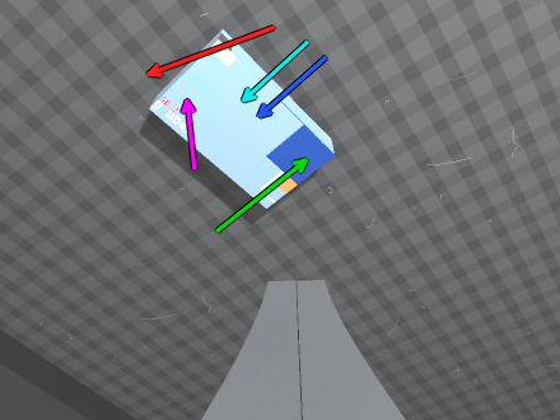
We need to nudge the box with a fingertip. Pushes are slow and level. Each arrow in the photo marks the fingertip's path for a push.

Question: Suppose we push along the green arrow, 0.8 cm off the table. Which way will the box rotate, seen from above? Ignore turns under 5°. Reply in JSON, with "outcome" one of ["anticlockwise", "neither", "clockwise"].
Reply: {"outcome": "anticlockwise"}
